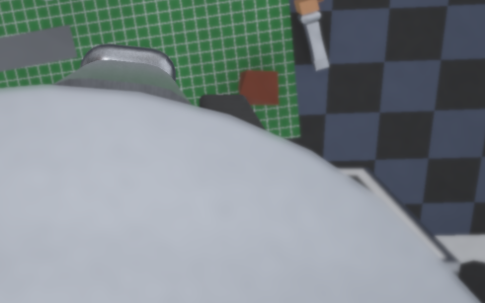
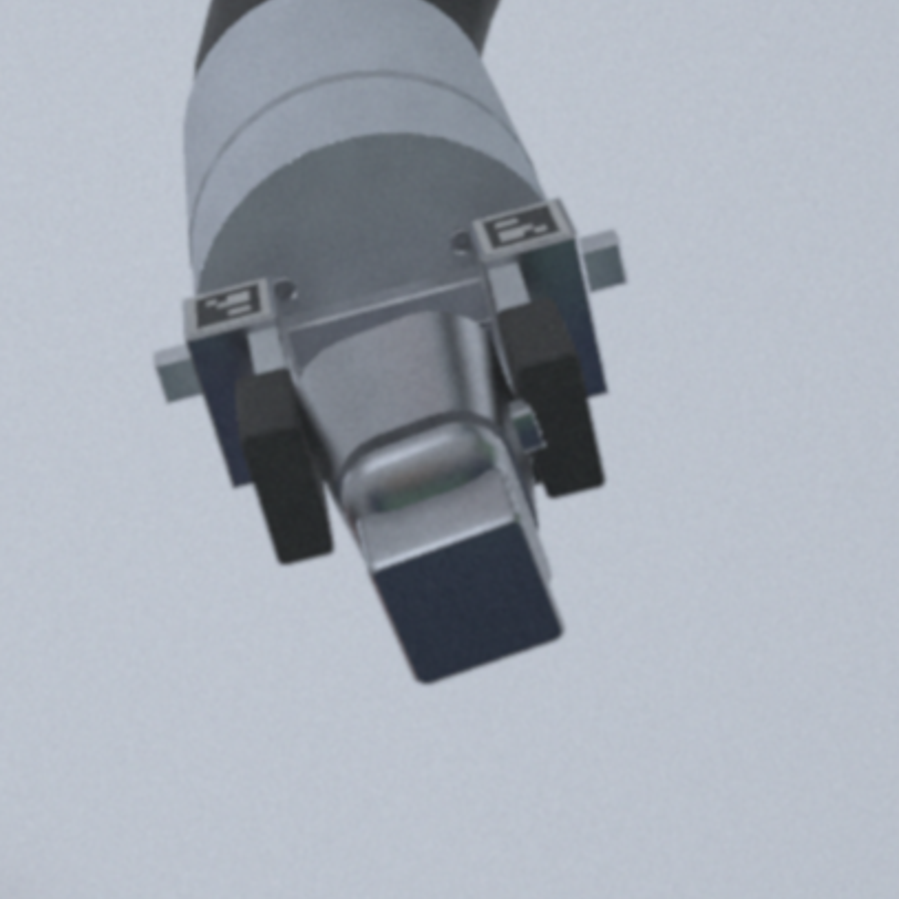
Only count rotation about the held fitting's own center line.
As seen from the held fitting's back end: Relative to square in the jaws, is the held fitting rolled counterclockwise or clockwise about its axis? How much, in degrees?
6 degrees clockwise

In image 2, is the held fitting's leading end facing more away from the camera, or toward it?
toward
